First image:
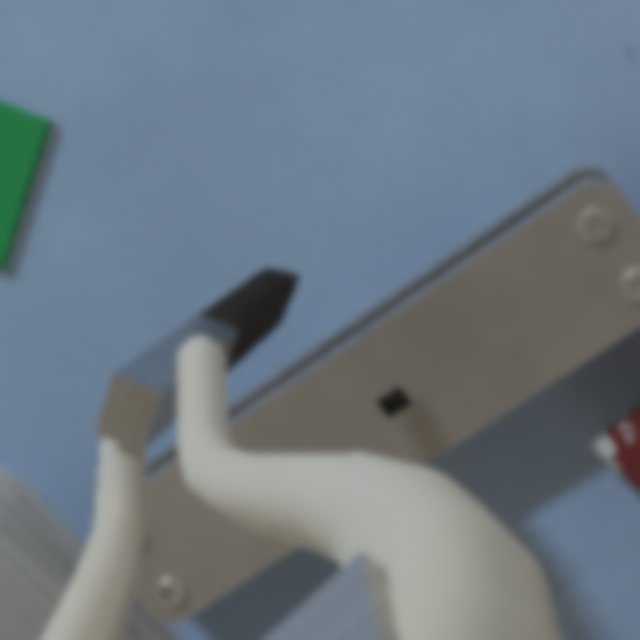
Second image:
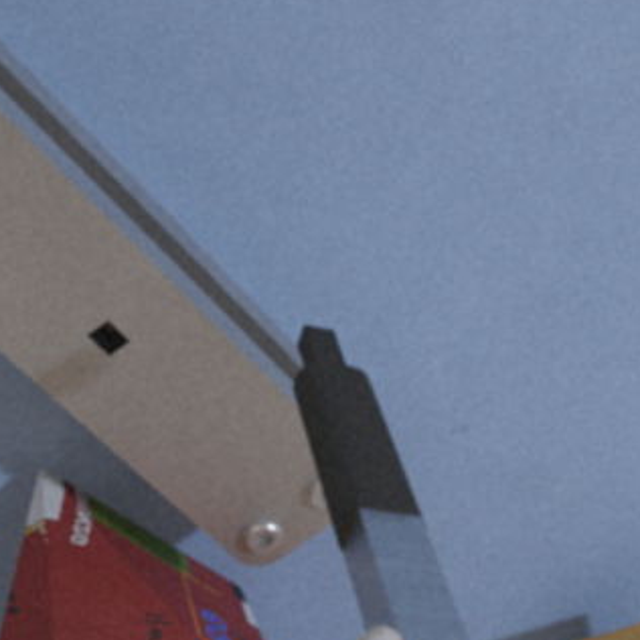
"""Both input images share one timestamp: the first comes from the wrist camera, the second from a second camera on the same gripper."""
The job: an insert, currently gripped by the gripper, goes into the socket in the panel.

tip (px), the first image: (287, 284)
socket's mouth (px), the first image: (394, 402)
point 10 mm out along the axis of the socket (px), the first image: (393, 423)
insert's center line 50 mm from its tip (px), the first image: (185, 366)
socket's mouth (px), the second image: (108, 338)
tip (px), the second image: (315, 336)
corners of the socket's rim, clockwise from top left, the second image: (87, 335), (107, 321), (129, 341), (109, 355)
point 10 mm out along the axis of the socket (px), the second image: (107, 385)
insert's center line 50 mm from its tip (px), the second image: (404, 600)
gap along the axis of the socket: 24.2 mm
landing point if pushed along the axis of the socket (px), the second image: (296, 229)
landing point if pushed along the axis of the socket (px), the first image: (300, 248)
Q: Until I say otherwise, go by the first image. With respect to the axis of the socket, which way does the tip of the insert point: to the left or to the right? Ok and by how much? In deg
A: right, 7°
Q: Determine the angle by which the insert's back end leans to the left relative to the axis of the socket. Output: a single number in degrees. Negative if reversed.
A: 7
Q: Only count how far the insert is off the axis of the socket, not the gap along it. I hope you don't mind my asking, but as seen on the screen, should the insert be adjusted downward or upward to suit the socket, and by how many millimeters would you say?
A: Downward, 23.1 mm
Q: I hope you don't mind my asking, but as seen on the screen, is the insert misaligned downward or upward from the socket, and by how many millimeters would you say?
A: Upward, 23.1 mm
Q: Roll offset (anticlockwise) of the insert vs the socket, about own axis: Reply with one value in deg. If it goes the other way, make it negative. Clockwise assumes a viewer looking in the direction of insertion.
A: 35
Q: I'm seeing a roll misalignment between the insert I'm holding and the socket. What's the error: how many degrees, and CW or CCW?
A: 35° CCW
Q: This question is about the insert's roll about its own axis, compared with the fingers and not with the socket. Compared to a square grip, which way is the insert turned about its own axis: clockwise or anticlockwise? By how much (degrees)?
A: anticlockwise, 25°
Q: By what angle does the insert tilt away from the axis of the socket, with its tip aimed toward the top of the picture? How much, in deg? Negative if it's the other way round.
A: -3
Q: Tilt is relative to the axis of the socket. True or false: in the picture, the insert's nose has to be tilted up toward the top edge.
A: True
